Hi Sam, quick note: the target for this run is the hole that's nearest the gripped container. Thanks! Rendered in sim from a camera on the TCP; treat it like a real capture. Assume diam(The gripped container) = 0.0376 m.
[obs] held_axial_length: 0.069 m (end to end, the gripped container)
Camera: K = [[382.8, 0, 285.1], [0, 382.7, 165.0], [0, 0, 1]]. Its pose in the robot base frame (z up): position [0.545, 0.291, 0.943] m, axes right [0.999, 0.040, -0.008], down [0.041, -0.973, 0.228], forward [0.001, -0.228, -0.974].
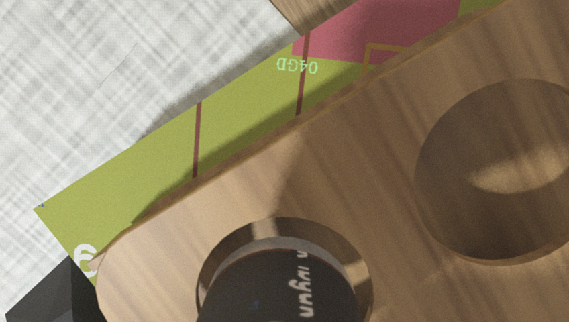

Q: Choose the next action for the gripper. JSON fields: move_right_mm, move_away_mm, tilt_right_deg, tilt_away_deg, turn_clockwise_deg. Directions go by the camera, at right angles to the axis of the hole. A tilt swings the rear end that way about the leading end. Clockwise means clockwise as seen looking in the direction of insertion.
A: {"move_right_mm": 0.8, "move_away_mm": 1.0, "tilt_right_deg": 0, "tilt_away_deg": 0, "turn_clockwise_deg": 0}
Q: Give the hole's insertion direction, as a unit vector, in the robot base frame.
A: [0.00, 0.00, -1.00]
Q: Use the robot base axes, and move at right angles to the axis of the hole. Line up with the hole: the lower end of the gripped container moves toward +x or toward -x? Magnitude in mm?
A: +x, 1 mm
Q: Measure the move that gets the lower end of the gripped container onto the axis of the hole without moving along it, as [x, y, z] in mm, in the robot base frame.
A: [0.8, -1.0, 0.0]
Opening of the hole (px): (284, 300)
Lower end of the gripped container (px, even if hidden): (281, 300)
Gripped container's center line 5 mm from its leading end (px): (281, 312)
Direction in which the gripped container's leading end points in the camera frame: [0.01, -0.23, 0.97]
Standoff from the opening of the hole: 2 mm
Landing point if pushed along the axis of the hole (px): (281, 297)
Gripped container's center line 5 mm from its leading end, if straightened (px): (281, 312)
